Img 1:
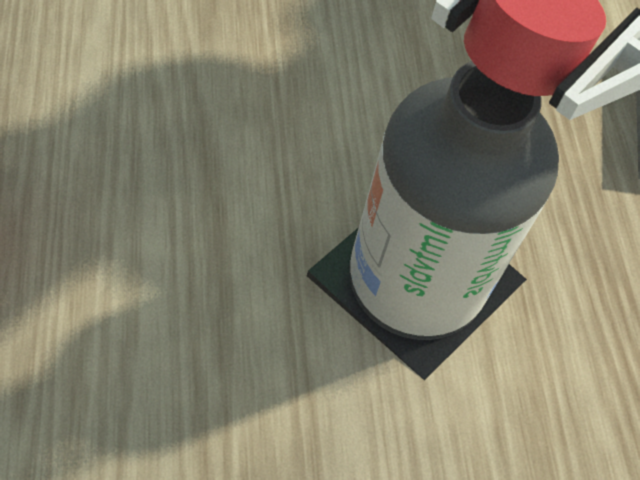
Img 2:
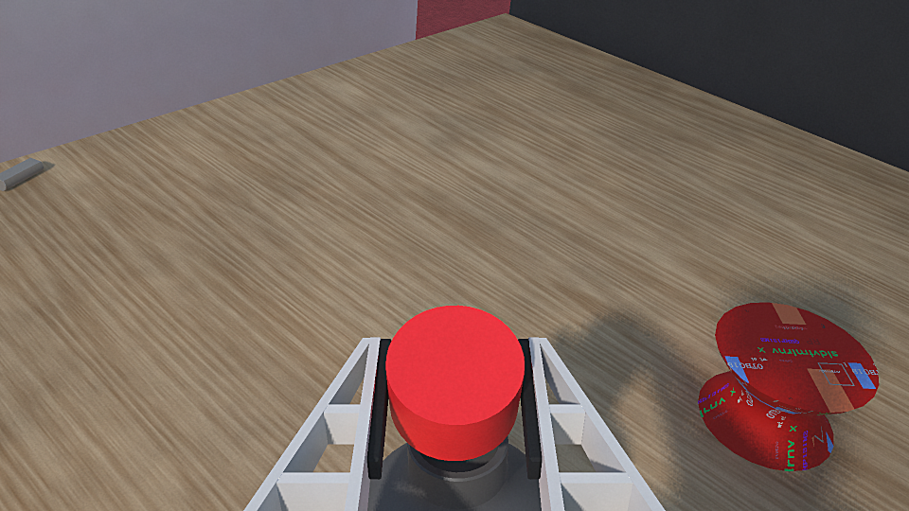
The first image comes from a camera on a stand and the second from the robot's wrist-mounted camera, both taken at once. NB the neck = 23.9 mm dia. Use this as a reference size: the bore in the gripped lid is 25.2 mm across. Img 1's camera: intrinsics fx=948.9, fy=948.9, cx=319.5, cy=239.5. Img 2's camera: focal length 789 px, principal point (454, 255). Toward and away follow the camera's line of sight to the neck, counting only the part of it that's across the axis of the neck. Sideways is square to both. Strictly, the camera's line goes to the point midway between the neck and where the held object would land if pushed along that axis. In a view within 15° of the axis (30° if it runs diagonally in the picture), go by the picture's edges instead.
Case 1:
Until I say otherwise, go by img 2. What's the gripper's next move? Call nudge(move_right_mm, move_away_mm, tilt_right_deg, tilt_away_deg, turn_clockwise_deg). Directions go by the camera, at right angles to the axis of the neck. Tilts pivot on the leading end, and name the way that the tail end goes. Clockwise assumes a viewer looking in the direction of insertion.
nudge(0.9, 1.7, -1, 15, 0)
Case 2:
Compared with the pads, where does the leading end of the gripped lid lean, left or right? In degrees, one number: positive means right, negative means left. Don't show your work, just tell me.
-1
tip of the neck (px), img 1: (496, 93)
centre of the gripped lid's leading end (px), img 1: (518, 56)
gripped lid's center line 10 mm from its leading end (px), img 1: (536, 23)
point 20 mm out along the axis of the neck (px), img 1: (518, 42)
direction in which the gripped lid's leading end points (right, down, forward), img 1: [-0.25, 0.62, 0.74]
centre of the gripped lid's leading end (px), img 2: (454, 401)
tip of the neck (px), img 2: (457, 438)
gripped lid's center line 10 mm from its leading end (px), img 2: (454, 378)
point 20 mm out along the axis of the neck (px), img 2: (458, 377)
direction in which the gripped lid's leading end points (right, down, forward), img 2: [-0.02, 0.63, 0.78]
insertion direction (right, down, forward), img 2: [0.00, 0.81, 0.59]
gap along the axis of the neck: 14.4 mm
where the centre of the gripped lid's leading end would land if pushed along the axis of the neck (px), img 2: (454, 444)
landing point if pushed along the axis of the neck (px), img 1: (503, 91)
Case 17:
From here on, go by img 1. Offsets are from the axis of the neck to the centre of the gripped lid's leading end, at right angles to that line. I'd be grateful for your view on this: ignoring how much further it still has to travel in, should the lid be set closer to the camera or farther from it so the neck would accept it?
closer
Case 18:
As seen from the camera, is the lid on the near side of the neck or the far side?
far
